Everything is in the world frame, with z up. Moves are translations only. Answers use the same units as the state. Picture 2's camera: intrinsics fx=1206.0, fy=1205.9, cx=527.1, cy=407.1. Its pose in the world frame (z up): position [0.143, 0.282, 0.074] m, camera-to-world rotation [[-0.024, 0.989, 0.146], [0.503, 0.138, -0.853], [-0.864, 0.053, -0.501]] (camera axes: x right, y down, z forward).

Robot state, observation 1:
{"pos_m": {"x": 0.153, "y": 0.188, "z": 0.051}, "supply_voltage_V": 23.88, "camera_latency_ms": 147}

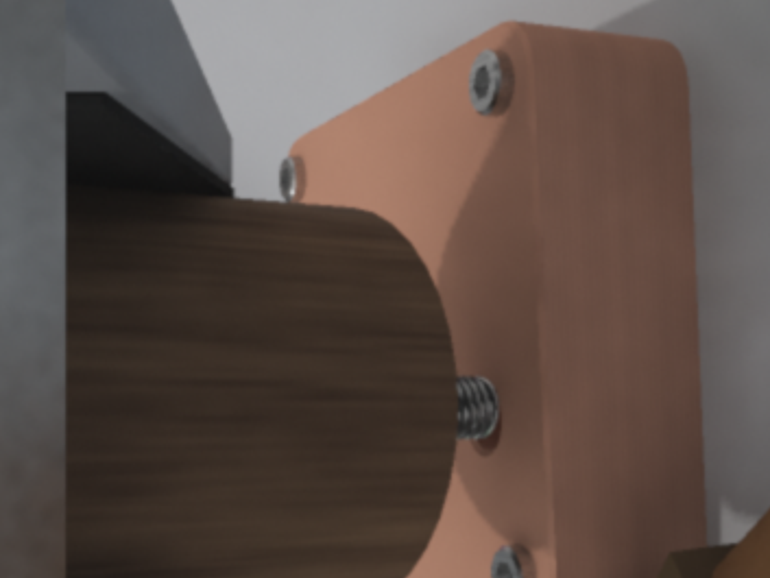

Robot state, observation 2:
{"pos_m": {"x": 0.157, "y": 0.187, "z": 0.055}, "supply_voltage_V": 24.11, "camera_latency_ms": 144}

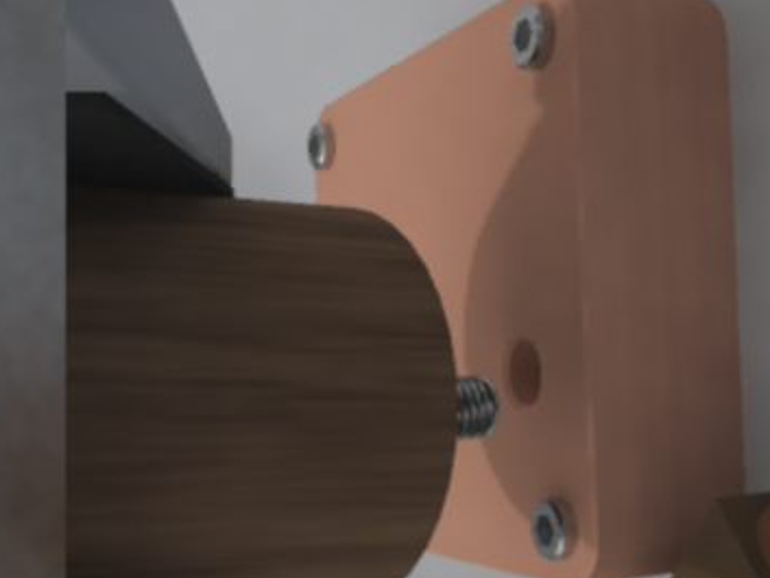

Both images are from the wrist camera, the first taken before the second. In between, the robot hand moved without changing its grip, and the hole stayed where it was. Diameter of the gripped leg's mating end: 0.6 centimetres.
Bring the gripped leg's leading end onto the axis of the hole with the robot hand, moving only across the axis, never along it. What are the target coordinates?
{"x": 0.154, "y": 0.187, "z": 0.055}

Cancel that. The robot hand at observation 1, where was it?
{"x": 0.153, "y": 0.188, "z": 0.051}

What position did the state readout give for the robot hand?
{"x": 0.157, "y": 0.187, "z": 0.055}
